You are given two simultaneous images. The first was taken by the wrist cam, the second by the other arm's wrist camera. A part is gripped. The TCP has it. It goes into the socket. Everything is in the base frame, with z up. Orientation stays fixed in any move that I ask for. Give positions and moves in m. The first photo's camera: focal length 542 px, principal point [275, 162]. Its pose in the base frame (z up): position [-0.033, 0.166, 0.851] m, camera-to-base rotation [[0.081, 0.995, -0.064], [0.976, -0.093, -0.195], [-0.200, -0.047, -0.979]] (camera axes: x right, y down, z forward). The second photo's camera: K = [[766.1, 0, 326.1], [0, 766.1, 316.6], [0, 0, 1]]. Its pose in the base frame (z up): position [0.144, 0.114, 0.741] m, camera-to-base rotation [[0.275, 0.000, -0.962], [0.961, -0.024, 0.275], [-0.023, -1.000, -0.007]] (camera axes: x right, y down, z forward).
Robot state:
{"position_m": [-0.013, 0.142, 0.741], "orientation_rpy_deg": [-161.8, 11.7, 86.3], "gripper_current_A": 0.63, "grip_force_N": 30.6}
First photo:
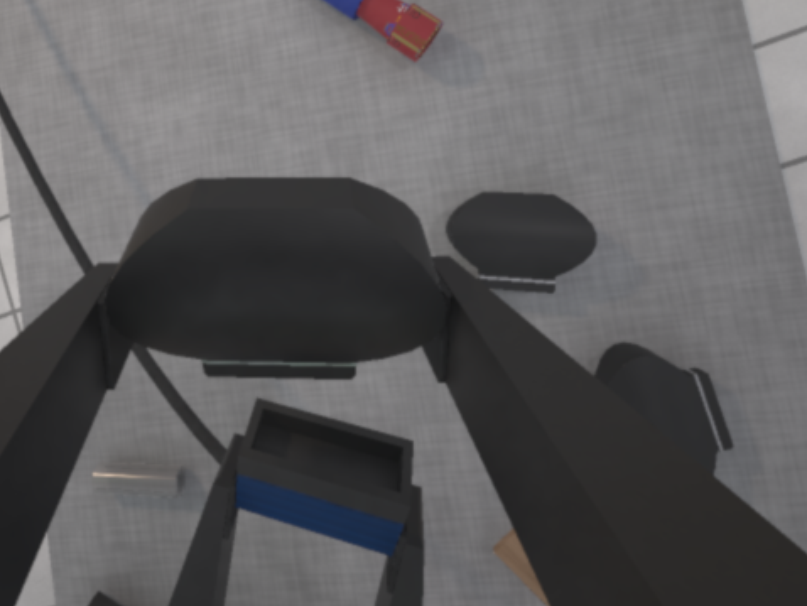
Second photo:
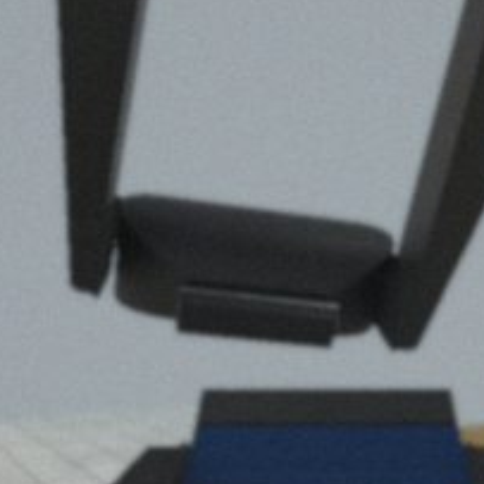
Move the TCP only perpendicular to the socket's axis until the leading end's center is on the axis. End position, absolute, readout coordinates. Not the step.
[-0.010, 0.155, 0.740]
